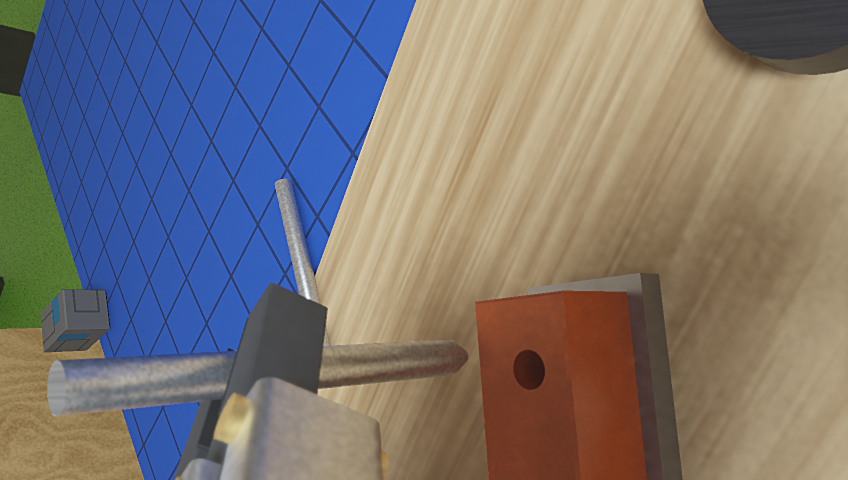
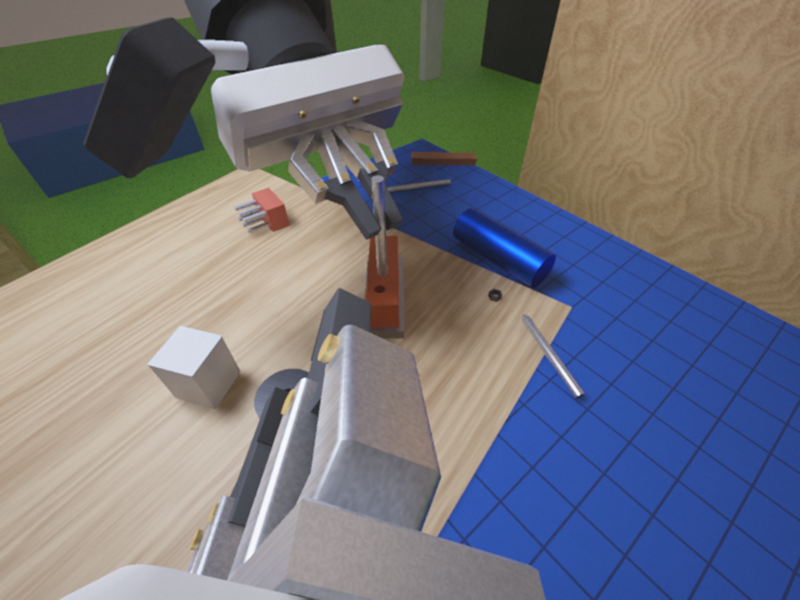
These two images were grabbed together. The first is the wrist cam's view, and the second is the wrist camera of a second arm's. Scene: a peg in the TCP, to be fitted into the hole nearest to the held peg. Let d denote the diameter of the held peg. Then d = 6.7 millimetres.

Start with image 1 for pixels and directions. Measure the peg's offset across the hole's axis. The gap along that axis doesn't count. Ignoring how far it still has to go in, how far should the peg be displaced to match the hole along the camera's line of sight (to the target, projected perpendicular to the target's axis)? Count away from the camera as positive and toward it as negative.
-2.8 mm
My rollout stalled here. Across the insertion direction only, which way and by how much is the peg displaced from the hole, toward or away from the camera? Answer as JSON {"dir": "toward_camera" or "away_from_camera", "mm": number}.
{"dir": "away_from_camera", "mm": 2.8}
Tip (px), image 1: [463, 356]
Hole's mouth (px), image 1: [528, 369]
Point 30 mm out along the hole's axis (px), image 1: [423, 381]
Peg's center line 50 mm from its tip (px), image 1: [227, 374]
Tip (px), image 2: [382, 276]
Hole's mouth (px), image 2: [379, 289]
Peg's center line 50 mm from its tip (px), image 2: [379, 214]
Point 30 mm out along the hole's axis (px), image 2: [377, 257]
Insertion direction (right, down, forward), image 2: [0.01, 0.69, 0.73]
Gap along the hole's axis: 16.1 mm
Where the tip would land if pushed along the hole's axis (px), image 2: [383, 292]
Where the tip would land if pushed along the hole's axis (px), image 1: [516, 351]
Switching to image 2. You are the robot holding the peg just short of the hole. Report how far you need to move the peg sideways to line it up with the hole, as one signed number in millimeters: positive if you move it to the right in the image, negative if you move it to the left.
-2.7 mm
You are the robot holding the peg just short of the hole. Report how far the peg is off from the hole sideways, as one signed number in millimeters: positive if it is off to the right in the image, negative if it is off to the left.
+2.7 mm
